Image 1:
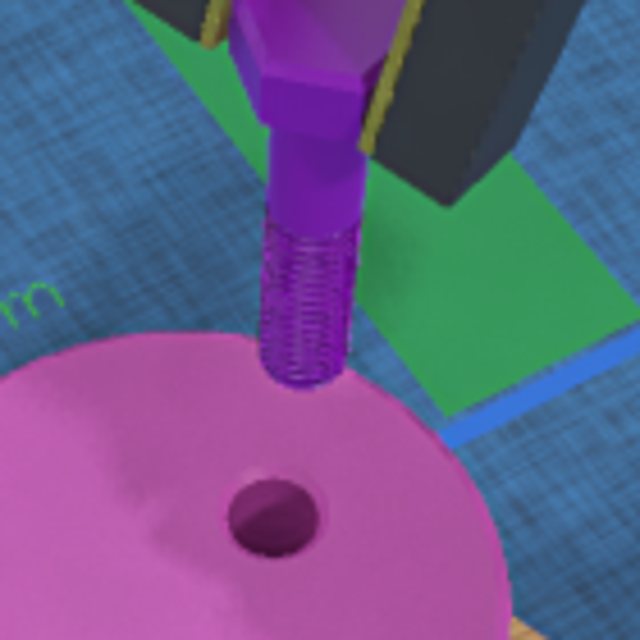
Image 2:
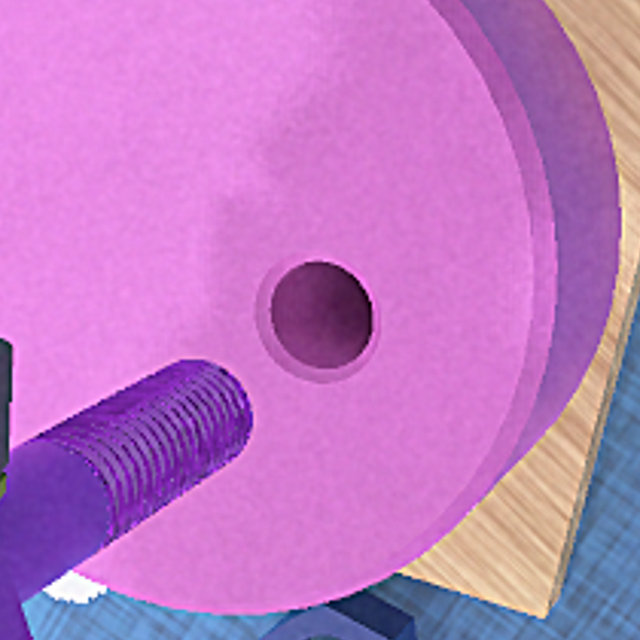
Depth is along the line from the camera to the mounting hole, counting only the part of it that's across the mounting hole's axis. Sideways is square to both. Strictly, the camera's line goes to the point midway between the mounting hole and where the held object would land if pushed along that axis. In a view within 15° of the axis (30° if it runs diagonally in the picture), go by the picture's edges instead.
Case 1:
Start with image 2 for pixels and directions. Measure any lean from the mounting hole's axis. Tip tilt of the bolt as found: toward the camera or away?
As found, the tip is tilted 2° toward the camera.

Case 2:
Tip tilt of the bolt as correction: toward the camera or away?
As correction, the tip should be tilted 2° away from the camera.

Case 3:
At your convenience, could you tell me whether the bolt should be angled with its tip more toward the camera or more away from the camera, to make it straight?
Away

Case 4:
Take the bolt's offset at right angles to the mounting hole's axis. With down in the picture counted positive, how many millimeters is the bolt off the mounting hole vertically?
3 mm
